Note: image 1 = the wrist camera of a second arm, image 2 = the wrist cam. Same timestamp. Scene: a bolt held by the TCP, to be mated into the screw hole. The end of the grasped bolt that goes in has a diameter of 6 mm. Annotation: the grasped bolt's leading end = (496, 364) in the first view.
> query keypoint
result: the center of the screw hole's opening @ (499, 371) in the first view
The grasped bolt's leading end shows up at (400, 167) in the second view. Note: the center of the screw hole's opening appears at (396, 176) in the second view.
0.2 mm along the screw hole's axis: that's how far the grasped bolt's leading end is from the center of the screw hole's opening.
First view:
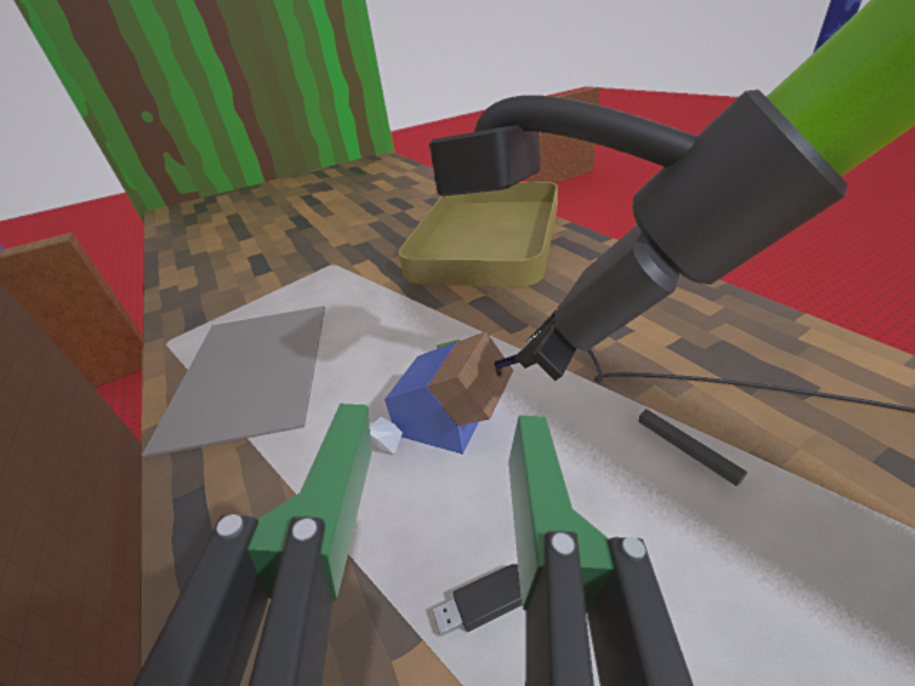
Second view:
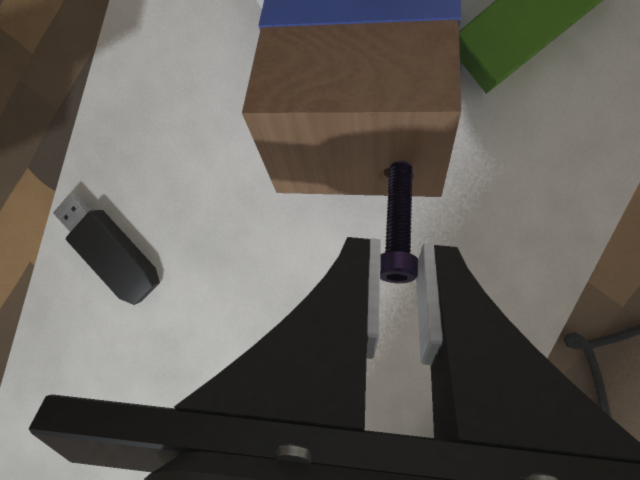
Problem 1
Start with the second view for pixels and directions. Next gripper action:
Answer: Move the bolt 1 mm to the left and 5 mm away from the viewer. Then guide it straight in.
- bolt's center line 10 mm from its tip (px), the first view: (509, 361)
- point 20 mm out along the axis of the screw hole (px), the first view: (524, 363)
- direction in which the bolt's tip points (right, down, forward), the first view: [-0.73, 0.26, 0.63]
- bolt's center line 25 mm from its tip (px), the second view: (397, 258)
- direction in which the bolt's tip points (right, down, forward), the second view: [0.11, -0.91, 0.40]
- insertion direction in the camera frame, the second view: [0.11, -0.91, 0.40]
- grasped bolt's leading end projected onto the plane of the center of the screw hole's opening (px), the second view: (400, 166)
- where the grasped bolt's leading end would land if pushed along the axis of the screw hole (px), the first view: (496, 365)

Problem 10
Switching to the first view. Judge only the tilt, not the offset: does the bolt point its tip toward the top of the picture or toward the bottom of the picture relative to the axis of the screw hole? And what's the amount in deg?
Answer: 0 deg
